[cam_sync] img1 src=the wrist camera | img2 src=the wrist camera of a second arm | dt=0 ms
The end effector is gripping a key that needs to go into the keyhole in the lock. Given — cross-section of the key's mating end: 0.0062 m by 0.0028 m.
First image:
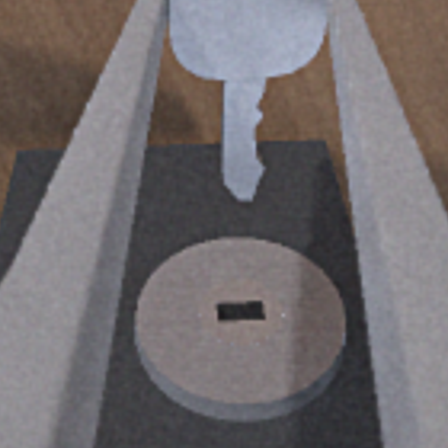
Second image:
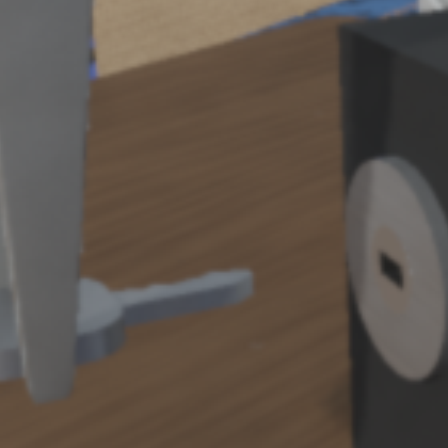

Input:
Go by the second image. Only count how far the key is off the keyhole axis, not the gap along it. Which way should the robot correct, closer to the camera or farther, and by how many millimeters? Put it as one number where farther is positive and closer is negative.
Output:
+1.1 mm
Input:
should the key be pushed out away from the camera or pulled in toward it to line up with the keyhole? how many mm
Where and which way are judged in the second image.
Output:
pushed out away from the camera, 1.1 mm
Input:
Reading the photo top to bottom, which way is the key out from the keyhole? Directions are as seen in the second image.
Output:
Toward the top
